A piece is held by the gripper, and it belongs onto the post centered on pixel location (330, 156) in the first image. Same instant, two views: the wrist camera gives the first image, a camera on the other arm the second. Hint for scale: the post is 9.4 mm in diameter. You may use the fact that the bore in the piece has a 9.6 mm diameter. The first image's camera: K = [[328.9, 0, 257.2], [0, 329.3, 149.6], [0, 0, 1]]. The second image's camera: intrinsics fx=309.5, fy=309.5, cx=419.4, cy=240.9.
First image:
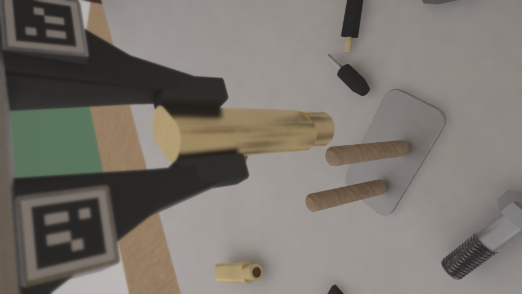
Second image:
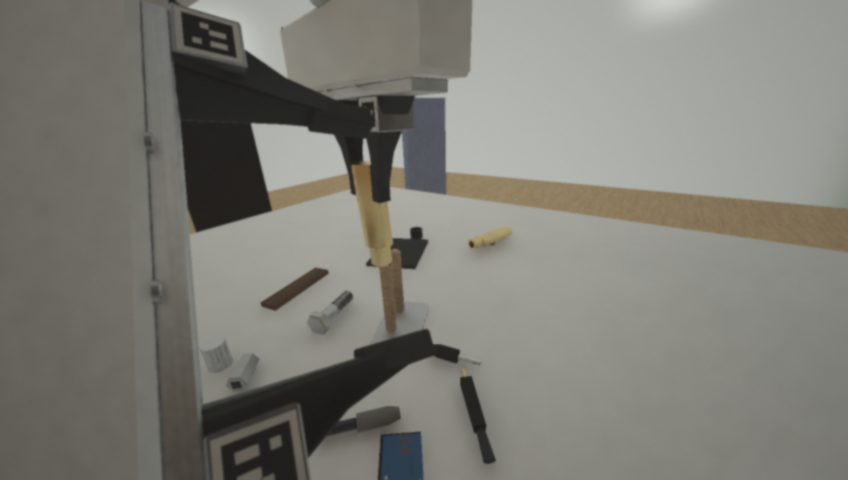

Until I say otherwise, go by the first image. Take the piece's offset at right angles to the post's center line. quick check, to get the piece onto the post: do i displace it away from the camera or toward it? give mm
away from the camera, 5.1 mm

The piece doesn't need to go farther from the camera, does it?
Yes, it does.

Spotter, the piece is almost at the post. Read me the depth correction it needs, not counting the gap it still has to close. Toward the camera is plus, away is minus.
-5.1 mm

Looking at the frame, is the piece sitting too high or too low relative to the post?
Too high

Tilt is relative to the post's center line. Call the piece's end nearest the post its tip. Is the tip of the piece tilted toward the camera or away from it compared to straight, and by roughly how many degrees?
Away from the camera, 3°

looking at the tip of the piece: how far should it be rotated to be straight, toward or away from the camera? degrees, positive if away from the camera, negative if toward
-3°

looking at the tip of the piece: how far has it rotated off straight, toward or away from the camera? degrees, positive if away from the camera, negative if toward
+3°
